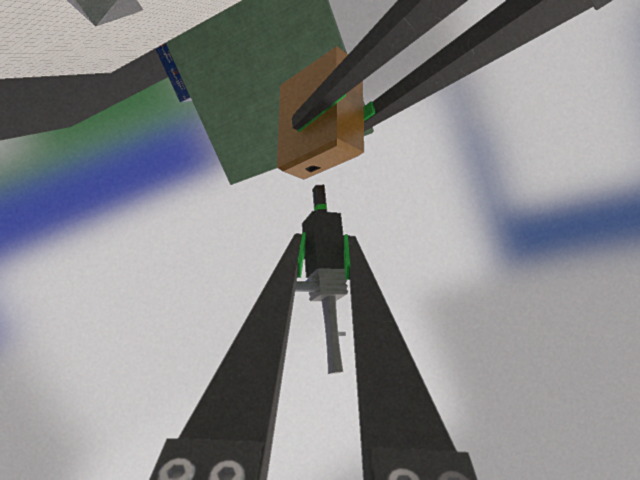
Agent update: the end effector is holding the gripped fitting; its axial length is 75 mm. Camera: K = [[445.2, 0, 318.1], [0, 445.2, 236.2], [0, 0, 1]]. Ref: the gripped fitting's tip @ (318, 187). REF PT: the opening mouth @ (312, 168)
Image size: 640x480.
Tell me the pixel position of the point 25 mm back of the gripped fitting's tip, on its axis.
(323, 243)
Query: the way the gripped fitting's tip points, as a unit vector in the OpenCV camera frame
[-0.09, -0.93, 0.35]
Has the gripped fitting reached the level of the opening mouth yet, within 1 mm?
no
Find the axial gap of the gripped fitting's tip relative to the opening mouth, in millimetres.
9.8
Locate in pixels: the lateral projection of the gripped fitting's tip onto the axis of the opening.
(311, 189)
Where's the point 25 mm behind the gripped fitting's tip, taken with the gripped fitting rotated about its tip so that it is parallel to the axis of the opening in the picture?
(317, 244)
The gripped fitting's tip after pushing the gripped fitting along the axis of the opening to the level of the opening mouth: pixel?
(318, 165)
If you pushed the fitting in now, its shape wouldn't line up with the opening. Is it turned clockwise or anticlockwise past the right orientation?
It's turned anticlockwise past it.
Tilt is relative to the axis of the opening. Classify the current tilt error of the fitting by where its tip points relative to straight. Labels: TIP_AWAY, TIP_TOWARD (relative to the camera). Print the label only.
TIP_AWAY
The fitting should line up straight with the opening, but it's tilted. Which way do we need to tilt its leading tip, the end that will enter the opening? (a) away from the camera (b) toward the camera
b
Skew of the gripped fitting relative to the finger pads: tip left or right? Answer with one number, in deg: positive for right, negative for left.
-7
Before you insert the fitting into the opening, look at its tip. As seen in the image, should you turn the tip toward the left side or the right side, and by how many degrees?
The right side, 5 degrees
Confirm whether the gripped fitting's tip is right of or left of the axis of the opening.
right
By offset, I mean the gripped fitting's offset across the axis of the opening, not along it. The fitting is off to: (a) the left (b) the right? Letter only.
b
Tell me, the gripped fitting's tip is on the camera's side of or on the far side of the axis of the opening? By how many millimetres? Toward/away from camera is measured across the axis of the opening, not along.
2.8 mm to the camera's side
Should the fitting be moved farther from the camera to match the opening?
Yes
